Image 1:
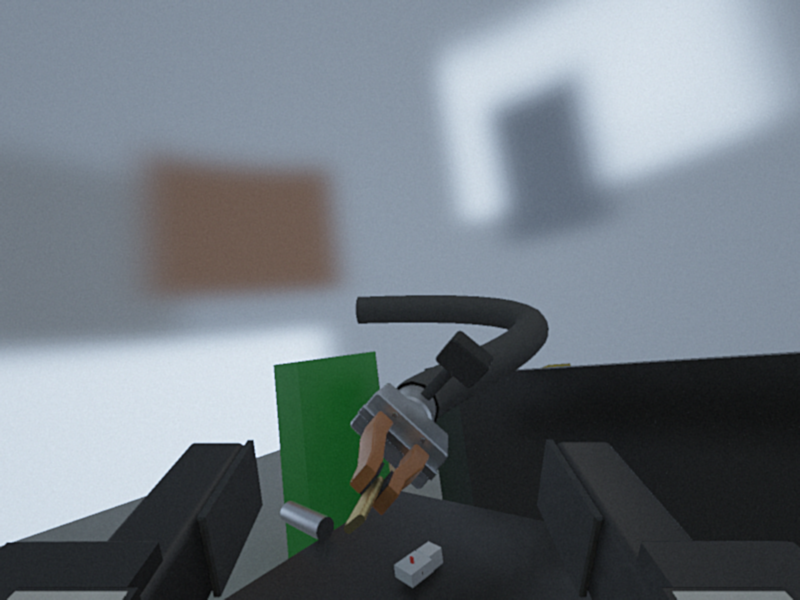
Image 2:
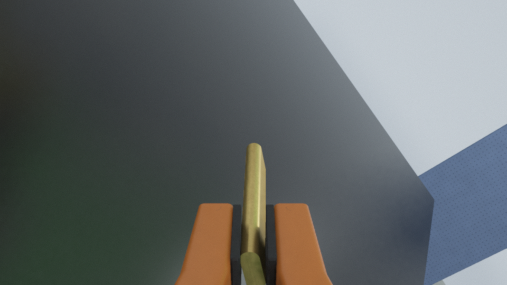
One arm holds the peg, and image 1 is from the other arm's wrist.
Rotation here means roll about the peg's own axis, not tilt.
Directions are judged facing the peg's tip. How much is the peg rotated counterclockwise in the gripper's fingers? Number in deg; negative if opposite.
-10

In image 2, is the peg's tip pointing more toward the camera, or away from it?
away

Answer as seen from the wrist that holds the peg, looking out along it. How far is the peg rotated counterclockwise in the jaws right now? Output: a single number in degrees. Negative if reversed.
10

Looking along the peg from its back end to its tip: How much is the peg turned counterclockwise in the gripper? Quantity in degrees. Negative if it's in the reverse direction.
10
